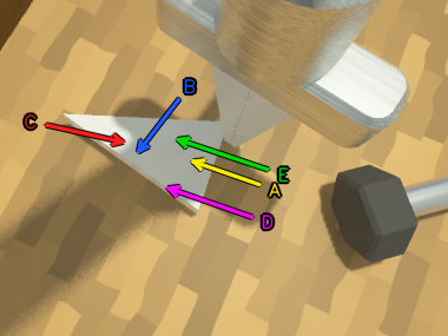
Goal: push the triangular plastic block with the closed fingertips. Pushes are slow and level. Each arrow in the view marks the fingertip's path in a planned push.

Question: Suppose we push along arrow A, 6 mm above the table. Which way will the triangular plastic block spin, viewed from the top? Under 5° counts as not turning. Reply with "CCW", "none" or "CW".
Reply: none
